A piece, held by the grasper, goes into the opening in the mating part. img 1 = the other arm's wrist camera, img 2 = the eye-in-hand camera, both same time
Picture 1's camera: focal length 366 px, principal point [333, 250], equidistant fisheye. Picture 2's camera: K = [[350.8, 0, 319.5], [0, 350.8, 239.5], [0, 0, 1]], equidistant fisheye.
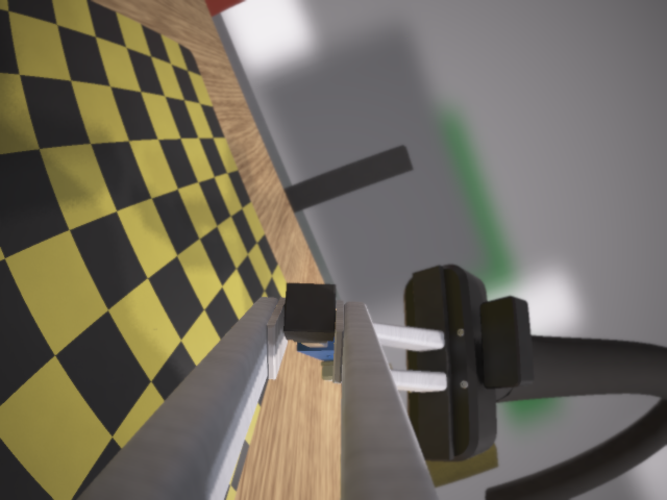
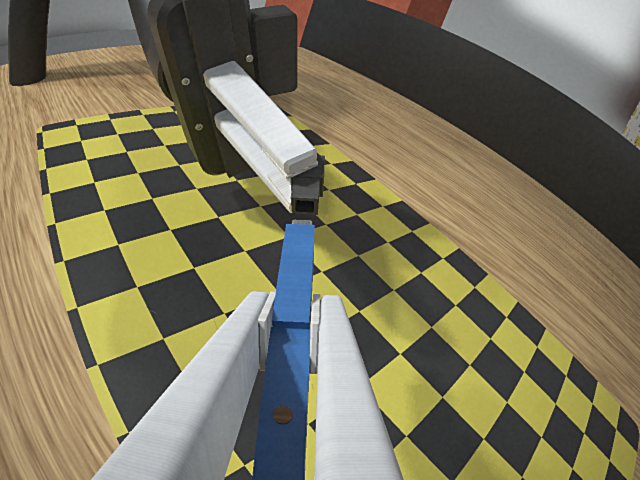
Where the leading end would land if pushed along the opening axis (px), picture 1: [310, 326]

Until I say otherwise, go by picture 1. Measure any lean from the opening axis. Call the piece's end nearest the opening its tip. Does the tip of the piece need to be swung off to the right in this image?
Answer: Yes.
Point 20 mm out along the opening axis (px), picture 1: [310, 338]
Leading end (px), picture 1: [310, 333]
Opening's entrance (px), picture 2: [304, 206]
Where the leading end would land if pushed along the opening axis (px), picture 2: [304, 206]
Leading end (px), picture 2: [302, 227]
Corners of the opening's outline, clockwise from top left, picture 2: [294, 199], [314, 201], [314, 212], [295, 211]
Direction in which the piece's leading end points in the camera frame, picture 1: [-0.26, -0.39, -0.88]
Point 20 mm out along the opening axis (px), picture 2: [299, 248]
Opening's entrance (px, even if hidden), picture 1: [310, 326]

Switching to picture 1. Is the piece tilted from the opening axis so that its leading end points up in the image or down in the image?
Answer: Down

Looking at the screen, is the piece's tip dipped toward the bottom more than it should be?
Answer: Yes

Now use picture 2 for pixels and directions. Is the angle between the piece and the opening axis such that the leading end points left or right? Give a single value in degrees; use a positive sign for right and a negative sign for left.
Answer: 0
